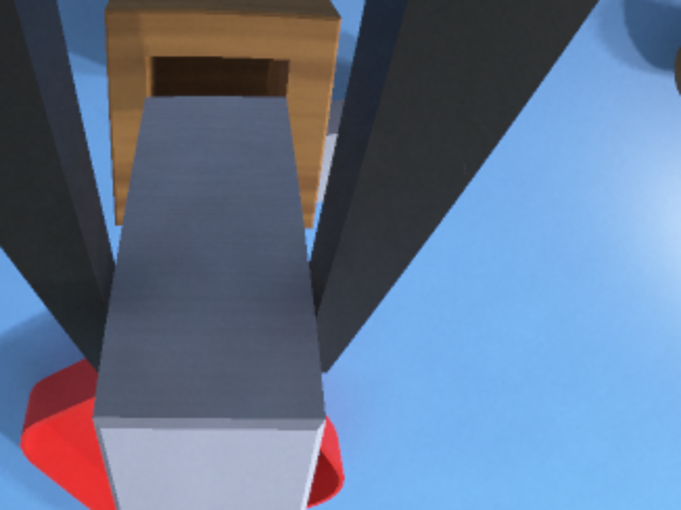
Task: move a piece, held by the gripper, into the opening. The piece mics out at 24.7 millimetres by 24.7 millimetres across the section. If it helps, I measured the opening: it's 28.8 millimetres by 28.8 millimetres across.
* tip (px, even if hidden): (216, 151)
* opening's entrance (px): (215, 120)
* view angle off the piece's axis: 33°
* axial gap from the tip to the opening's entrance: 18 mm
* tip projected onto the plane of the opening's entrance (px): (214, 113)
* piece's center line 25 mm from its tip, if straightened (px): (219, 224)
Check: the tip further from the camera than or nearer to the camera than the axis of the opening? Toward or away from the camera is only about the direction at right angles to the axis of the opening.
nearer
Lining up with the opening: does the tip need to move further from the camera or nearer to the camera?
further
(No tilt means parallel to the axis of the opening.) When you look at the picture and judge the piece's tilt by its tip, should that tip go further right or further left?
The tip should go further left.
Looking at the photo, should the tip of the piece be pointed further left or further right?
It should be pointed further left.
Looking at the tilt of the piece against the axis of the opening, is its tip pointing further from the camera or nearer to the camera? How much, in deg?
nearer, 5°
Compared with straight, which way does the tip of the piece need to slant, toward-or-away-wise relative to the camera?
Away from the camera
